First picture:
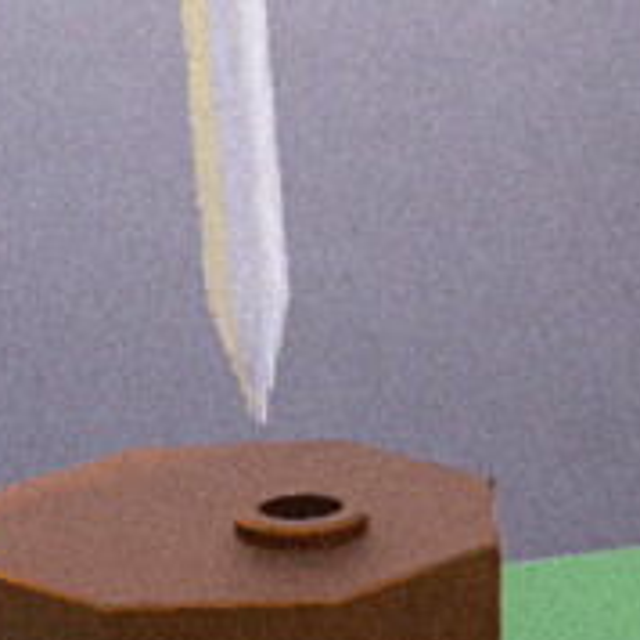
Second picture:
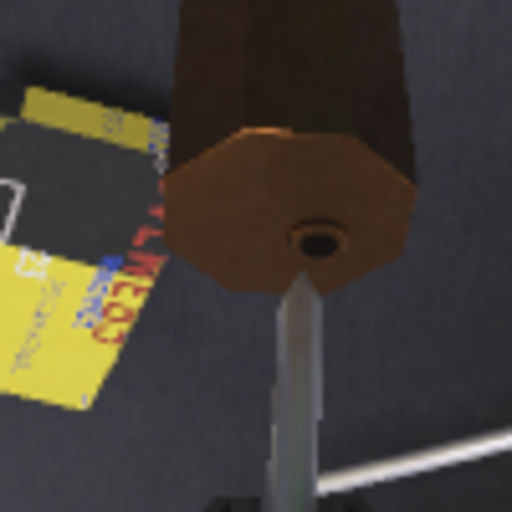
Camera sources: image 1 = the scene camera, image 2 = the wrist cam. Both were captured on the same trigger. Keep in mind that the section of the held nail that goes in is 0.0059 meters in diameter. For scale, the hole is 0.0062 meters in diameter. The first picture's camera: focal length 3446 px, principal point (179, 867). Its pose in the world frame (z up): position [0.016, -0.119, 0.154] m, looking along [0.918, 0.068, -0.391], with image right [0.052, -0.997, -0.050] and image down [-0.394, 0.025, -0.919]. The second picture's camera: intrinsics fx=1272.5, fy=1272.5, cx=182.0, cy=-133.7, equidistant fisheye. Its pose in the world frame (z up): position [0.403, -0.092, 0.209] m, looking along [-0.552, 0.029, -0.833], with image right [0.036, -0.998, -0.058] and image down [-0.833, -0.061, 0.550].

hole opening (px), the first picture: (300, 507)
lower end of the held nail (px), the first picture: (259, 422)
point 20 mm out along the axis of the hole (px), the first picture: (290, 225)
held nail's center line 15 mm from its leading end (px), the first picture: (240, 205)
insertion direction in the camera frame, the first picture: [0.05, 0.92, 0.39]
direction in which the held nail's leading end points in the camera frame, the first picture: [0.09, 0.99, 0.10]
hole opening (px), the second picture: (318, 245)
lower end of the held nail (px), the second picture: (302, 273)
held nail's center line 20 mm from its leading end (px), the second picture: (298, 352)
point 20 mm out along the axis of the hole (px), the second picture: (320, 350)
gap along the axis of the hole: 6 mm
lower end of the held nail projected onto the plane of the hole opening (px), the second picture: (301, 242)
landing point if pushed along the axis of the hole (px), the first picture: (263, 505)

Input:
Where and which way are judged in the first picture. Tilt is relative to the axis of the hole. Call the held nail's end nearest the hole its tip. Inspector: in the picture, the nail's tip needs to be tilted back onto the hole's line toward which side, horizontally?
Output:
Left

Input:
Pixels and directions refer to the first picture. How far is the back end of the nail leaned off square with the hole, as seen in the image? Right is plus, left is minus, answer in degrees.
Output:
-3°

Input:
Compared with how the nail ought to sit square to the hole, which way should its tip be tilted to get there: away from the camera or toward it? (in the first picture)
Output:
Away from the camera

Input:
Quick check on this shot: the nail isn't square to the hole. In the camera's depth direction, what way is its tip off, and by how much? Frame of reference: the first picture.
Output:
Toward the camera, 17°

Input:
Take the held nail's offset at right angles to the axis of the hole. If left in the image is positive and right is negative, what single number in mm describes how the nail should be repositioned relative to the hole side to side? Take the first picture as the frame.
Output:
-3 mm
